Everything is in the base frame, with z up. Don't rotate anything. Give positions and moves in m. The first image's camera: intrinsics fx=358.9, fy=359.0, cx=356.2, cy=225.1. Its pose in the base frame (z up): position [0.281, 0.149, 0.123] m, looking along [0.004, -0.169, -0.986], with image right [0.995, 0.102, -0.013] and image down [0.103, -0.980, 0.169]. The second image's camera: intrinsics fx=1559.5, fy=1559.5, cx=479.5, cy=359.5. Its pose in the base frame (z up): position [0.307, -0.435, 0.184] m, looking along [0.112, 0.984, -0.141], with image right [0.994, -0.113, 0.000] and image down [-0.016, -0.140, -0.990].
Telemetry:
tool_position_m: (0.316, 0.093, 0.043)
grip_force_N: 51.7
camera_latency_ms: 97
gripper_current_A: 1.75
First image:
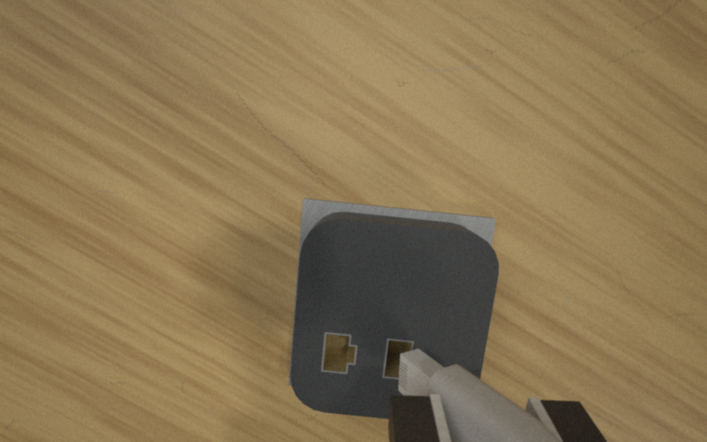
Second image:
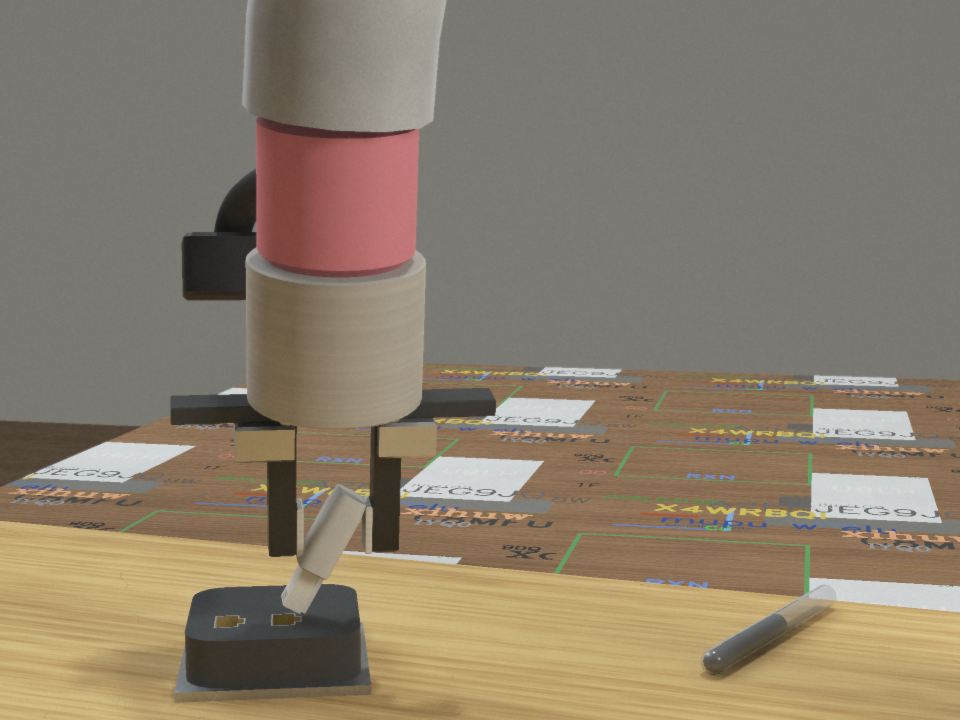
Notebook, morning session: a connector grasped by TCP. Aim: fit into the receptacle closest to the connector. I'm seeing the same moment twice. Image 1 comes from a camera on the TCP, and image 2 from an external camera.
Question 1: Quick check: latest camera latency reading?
97 ms
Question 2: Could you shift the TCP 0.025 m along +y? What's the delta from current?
(0.000, 0.025, 0.000)
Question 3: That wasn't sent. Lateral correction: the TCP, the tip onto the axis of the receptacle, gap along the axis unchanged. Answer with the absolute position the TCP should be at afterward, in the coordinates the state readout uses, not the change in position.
(0.314, 0.093, 0.043)
